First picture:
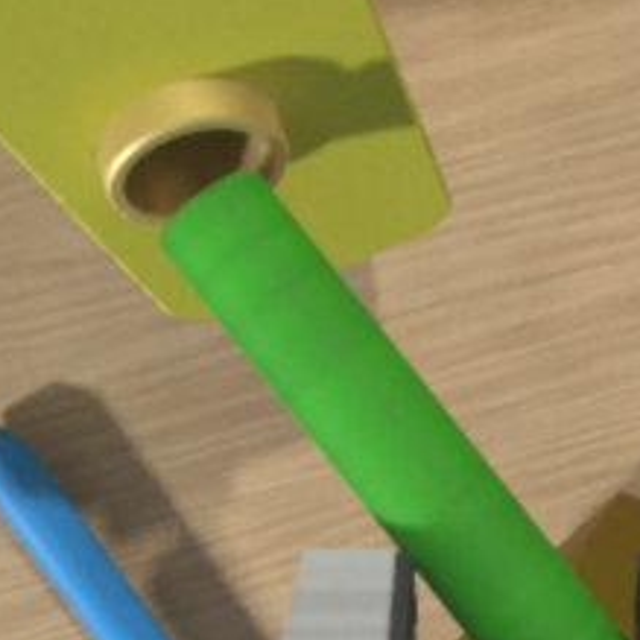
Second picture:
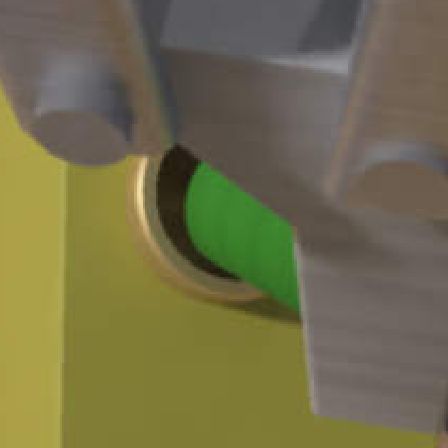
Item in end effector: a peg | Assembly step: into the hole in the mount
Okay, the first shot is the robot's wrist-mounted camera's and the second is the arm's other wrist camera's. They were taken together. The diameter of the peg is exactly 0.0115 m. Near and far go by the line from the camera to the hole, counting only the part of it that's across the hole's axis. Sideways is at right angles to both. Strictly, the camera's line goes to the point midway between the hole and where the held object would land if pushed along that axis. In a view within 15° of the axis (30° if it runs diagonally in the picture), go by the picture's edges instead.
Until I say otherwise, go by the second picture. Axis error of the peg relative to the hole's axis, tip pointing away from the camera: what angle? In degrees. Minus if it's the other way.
-2
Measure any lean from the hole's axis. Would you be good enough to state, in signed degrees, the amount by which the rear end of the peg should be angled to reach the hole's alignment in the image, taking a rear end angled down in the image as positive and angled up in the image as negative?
-29°
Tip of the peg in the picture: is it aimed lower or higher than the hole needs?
higher
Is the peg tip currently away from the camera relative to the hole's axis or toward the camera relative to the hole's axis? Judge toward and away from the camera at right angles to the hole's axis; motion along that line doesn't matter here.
toward
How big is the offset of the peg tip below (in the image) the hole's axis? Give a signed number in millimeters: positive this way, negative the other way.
0
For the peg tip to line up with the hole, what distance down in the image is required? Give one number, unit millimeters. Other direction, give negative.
0
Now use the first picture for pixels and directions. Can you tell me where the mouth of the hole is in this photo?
(200, 176)
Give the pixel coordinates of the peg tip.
(204, 203)
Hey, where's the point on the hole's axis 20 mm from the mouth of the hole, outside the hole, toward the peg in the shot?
(255, 358)
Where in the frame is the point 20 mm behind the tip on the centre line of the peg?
(336, 370)
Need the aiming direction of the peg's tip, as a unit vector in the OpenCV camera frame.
[-0.62, -0.78, 0.01]
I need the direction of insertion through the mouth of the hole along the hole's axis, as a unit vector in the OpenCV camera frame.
[-0.34, -0.84, 0.43]
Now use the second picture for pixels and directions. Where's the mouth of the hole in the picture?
(237, 196)
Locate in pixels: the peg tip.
(240, 198)
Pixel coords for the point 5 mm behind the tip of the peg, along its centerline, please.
(272, 214)
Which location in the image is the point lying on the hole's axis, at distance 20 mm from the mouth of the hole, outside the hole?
(314, 152)
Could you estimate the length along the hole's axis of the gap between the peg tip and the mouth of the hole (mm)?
3 mm
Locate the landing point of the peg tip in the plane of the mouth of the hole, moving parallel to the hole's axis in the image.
(231, 203)
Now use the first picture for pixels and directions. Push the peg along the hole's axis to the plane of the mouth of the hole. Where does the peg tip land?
(198, 181)
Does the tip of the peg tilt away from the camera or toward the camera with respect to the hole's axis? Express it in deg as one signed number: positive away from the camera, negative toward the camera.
-21
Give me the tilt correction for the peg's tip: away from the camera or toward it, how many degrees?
Away from the camera, 21°
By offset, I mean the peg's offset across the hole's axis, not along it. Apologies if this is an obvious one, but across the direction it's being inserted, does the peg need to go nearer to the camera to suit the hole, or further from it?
nearer
